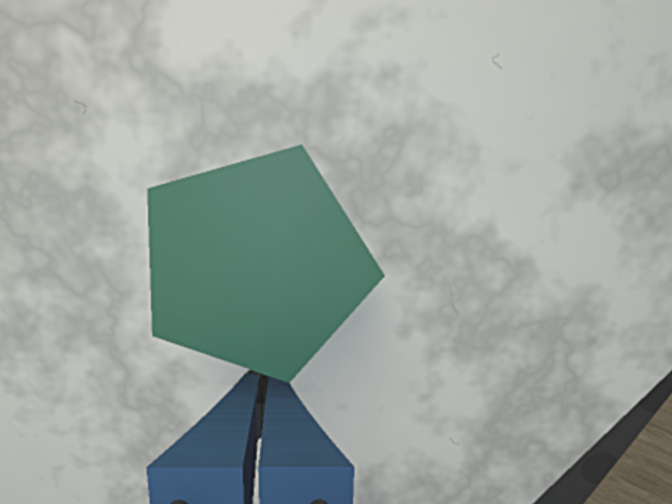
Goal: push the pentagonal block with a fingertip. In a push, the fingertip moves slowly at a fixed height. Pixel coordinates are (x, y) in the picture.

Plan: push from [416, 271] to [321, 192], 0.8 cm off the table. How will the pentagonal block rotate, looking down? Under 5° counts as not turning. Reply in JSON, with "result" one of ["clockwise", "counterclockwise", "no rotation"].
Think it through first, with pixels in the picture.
In the picture, it goes mostly left.
The center of mass is at [260, 252]. Projected to the push's height, it's at [262, 243].
The push's line passes above the center of mass.
Pushing left, above the center of mass, turns it counterclockwise.
Answer: {"result": "counterclockwise"}
